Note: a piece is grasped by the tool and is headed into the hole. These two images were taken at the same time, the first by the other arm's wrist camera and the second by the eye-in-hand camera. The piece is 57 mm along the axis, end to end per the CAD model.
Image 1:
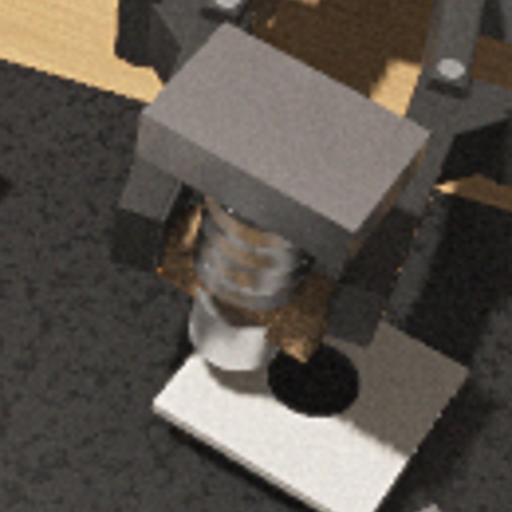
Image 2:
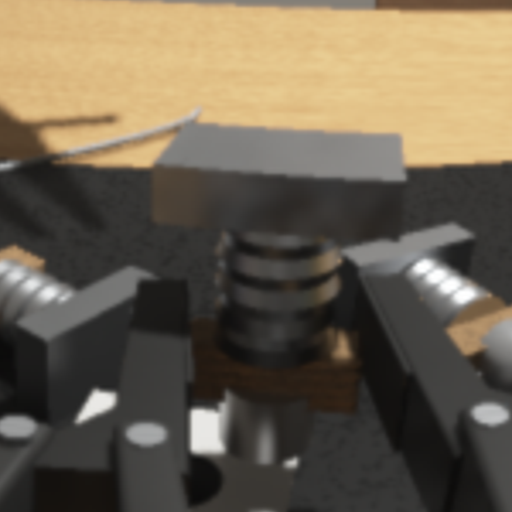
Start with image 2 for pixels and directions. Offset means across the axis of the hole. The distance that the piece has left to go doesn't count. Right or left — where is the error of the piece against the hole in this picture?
Right
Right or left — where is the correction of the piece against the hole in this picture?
Left
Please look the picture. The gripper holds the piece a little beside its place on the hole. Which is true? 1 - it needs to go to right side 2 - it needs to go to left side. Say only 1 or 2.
2
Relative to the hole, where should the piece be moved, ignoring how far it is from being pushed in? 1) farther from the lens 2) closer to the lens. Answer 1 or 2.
2
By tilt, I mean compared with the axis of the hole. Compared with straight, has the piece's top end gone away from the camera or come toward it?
Away
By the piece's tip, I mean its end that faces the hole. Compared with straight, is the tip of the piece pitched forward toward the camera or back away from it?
The tip is pitched forward toward the camera.
